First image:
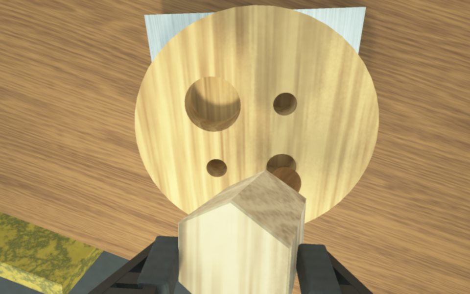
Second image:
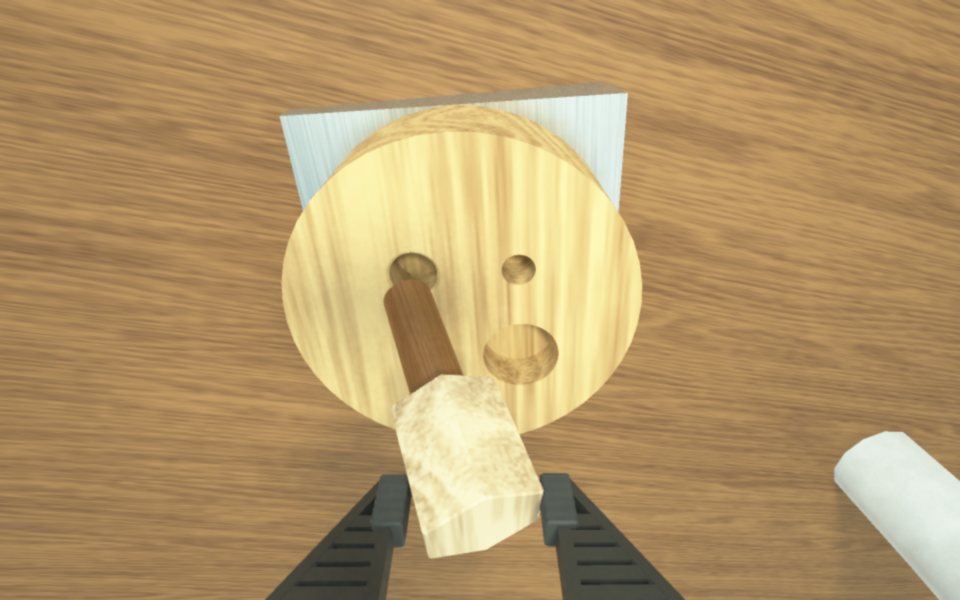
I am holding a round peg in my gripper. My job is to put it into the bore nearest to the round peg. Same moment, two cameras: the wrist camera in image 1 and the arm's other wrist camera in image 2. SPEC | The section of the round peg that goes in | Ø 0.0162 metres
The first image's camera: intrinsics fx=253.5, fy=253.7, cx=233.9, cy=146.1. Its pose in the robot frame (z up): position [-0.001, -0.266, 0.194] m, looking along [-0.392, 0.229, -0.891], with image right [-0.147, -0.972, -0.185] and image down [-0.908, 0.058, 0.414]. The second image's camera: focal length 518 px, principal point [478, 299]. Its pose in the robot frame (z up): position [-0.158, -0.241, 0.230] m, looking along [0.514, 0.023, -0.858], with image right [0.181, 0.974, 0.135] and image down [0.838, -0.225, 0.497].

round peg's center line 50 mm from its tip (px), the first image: [259, 219]
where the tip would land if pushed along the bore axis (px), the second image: [412, 276]
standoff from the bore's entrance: 15 mm
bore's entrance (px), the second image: [413, 275]
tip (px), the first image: [285, 182]
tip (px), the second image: [407, 298]
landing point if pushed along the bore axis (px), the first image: [281, 167]
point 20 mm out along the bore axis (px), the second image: [406, 304]
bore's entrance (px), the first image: [281, 168]
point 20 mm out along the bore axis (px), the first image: [286, 187]

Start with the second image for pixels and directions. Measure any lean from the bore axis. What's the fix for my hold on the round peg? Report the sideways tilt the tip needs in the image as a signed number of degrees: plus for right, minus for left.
22°

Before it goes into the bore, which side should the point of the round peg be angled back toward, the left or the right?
It should be angled back toward the right.
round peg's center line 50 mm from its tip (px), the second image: [450, 424]

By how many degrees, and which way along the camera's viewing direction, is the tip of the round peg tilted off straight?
10° toward the camera

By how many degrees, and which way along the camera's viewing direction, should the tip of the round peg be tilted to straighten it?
10° away from the camera
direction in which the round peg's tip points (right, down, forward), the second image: [-0.32, -0.69, 0.65]
